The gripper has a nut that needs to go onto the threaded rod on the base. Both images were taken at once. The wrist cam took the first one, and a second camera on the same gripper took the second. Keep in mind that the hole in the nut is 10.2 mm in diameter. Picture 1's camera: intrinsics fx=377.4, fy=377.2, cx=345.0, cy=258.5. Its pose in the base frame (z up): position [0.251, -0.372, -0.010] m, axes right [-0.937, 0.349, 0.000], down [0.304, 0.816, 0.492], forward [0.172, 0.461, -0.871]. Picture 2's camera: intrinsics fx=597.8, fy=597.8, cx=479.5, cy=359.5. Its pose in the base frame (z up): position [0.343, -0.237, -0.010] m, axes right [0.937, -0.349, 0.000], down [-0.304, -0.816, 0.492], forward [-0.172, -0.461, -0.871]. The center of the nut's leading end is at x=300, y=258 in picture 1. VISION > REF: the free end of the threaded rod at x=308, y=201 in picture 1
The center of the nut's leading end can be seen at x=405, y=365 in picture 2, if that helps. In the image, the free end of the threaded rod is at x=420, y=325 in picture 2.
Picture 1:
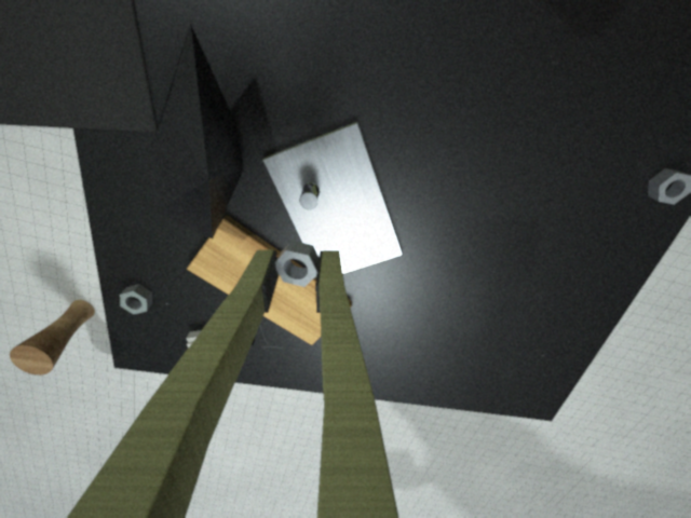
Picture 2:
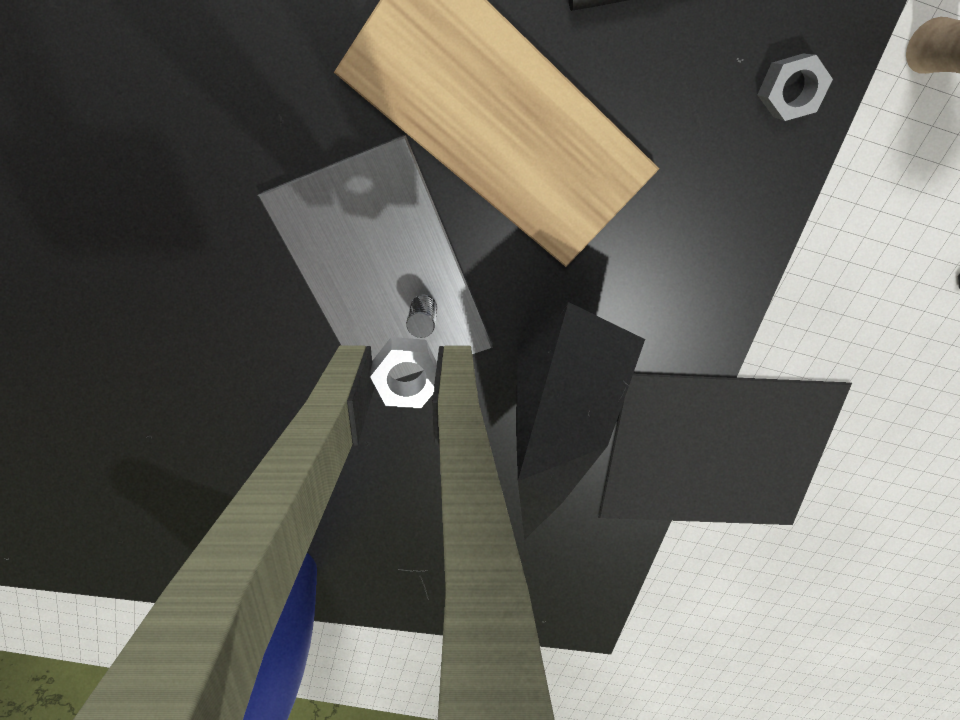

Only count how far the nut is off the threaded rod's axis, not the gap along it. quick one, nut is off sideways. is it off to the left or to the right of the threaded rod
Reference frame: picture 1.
to the right
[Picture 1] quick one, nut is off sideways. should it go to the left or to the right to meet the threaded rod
to the left
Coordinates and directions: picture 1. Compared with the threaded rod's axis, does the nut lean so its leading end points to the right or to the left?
right
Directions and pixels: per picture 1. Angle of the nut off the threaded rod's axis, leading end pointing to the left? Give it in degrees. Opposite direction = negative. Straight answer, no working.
-8
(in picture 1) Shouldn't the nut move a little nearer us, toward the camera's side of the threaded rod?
Yes
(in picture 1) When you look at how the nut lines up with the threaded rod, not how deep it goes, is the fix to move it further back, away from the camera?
No
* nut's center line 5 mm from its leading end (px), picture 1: x=297, y=264
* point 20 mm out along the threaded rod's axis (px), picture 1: x=305, y=216
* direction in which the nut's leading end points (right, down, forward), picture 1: [0.15, -0.54, 0.83]
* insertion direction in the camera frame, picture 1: [0.00, -0.49, 0.87]
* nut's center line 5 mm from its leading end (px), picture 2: x=406, y=373
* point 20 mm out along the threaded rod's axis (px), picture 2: x=414, y=354
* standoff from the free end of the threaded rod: 42.7 mm
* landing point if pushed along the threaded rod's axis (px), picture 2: x=419, y=300
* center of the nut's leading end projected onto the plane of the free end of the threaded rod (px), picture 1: x=309, y=218
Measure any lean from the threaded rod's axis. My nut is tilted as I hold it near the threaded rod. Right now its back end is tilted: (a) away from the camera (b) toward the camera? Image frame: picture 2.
b
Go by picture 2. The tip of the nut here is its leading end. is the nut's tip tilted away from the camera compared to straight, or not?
yes
